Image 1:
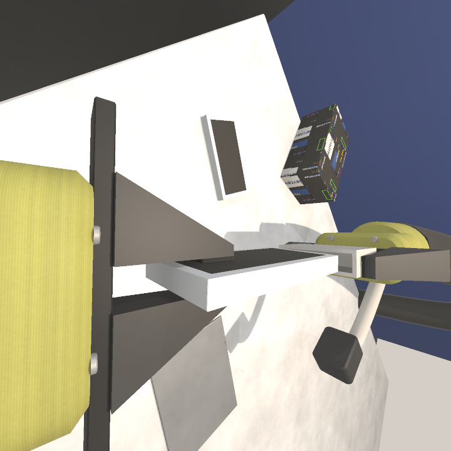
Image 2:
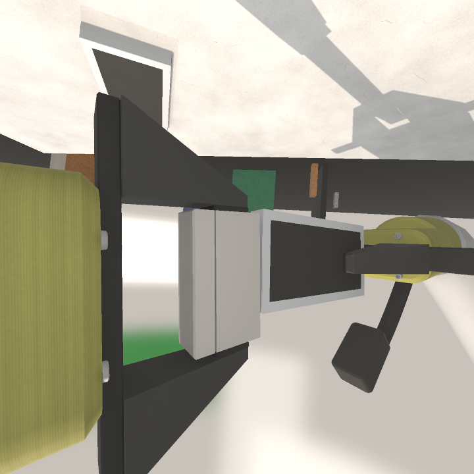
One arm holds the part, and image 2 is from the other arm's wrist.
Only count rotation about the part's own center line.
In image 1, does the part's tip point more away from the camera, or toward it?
away

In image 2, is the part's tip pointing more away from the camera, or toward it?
toward

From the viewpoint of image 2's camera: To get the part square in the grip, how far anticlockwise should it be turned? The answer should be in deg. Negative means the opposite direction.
-3

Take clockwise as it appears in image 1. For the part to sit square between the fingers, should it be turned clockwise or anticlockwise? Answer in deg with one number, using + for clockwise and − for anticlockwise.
-3
